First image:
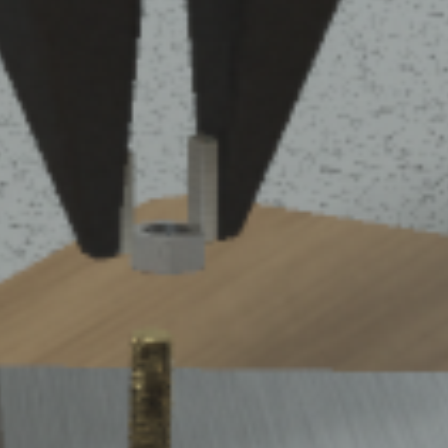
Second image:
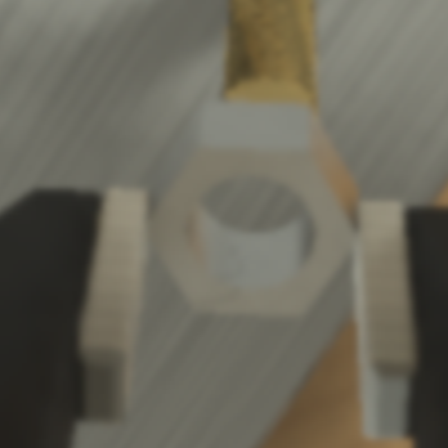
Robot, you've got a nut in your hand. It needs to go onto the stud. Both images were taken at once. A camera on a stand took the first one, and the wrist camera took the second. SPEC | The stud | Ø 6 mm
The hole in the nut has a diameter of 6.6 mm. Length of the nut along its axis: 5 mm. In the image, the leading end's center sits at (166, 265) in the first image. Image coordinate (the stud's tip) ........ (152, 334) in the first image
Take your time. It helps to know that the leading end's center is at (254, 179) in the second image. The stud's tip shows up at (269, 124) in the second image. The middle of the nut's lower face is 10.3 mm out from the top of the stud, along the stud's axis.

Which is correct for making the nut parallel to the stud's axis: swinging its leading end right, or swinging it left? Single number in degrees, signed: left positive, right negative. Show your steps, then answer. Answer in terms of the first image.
Leading end at (166, 265)
10 mm back along its center line: (166, 194)
If it were straight, that would be at (168, 195)
The difference has a component of 1.4 px left
At about 7.49 px/mm, that's 1.4 / 7.49 = 0.2 mm
Its rear end leans asin(0.2 / 10) = 1° that way, so its leading end points right
So: 1
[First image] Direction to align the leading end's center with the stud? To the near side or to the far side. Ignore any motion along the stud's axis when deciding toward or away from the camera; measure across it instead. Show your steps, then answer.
The first image: leading end at (166, 265), stud at (152, 334)
The second image: leading end at (254, 179), stud at (269, 124)
Let g be the gap along the axis, d the offset away from the first image's camera, and s the offset to the right in the first image
s ≈ 1.7 mm
In the first image it looks 9.4 mm out along the axis: 0.95 g + 0.32 d = 9.4
In the second image it looks 2.9 mm out along the axis: 0.44 g + 0.74 d - 0.51 s = 2.9
Solving: g = 10.2 mm, d = -1.0 mm
So: Far side
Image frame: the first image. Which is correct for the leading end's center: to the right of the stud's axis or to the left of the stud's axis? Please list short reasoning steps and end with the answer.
Leading end at (166, 265), stud at (152, 334)
Gap along the axis ≈ 10.3 mm
Pushed straight on, it lands at (164, 337)
Its miss has a component of 12.4 px right
Scale that way ≈ 7.43 px/mm
Offset = 12.4 / 7.43 = 1.7 mm
So: Right
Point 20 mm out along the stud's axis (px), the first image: (155, 195)
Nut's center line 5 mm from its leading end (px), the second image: (251, 231)
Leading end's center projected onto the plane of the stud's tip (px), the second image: (257, 95)
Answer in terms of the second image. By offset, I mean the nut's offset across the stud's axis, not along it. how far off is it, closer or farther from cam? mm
closer, 1.9 mm
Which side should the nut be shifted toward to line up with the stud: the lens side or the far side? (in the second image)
the far side
